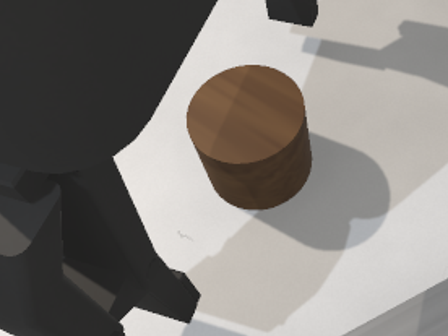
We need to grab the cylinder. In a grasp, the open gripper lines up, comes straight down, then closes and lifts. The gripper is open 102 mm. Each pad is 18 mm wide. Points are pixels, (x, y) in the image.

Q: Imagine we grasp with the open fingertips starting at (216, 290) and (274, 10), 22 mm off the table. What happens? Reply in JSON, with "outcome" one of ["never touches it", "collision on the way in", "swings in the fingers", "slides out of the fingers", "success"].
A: {"outcome": "success"}
